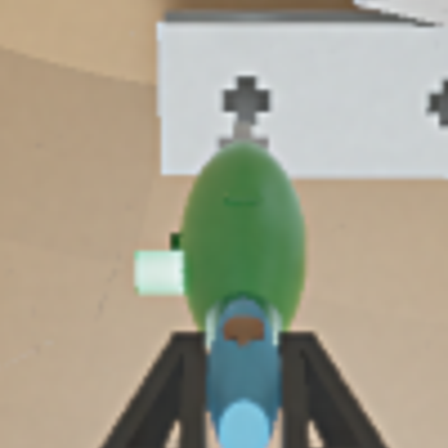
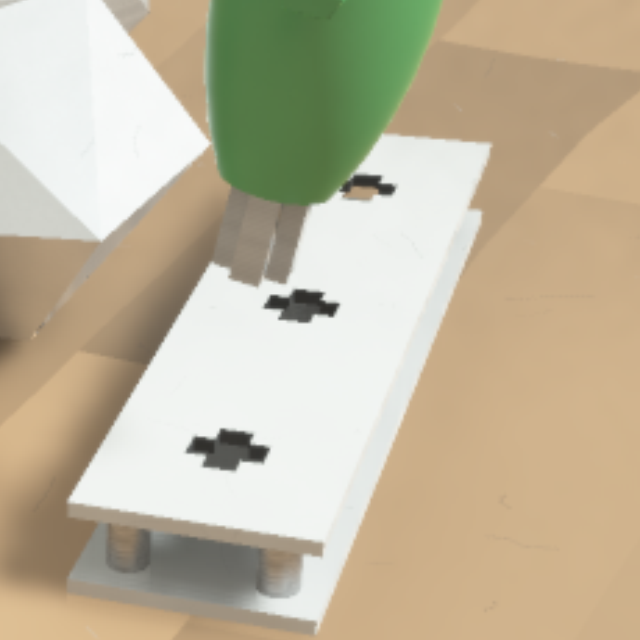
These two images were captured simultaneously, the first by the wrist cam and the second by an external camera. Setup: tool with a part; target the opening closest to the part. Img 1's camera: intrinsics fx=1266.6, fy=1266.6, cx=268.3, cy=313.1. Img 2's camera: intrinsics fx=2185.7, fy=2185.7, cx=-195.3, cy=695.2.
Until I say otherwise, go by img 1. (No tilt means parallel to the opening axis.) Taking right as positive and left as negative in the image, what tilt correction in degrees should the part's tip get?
3°

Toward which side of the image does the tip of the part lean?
Left

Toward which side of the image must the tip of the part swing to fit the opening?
Right

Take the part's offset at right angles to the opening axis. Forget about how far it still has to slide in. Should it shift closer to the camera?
Yes

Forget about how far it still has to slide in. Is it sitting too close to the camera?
No

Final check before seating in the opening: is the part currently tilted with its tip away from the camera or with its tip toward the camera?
It is tilted with its tip 10° toward the camera.

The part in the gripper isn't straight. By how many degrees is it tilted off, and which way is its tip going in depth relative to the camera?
10°, tip toward the camera
